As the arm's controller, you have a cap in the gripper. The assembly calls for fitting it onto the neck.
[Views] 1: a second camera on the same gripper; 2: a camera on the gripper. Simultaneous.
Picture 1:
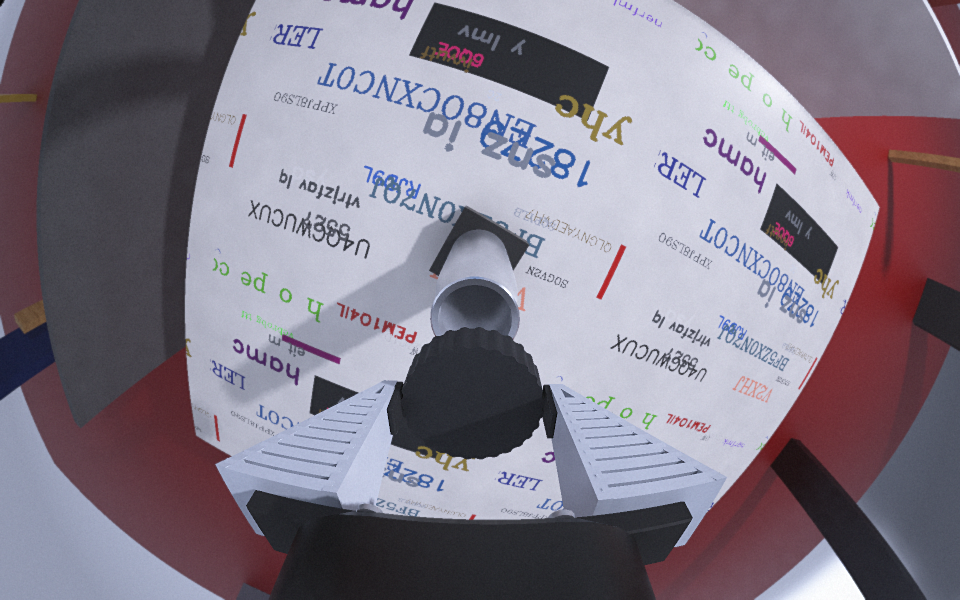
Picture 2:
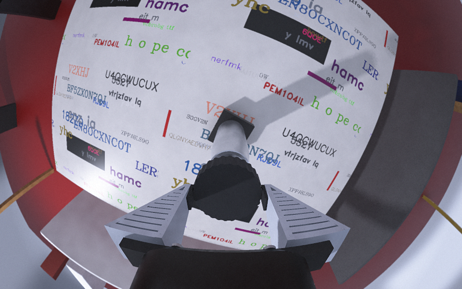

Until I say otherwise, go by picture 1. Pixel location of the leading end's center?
(473, 386)
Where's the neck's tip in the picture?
(474, 320)
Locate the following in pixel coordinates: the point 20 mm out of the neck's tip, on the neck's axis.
(473, 339)
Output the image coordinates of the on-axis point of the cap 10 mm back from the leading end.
(472, 403)
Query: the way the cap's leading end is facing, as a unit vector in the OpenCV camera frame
[0.01, -0.36, 0.93]
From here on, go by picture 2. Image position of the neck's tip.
(229, 169)
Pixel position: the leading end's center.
(227, 185)
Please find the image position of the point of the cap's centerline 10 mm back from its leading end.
(227, 192)
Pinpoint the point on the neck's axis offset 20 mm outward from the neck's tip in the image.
(229, 180)
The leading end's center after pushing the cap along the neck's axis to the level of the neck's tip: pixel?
(228, 162)
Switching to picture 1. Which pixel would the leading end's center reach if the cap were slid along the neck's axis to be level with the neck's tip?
(475, 337)
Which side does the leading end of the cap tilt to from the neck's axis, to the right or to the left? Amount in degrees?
0 degrees
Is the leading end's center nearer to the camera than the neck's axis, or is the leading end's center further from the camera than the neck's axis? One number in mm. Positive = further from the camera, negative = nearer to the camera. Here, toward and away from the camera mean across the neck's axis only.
9
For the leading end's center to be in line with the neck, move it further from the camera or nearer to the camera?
Nearer
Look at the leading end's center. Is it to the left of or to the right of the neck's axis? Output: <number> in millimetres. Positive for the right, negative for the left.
1
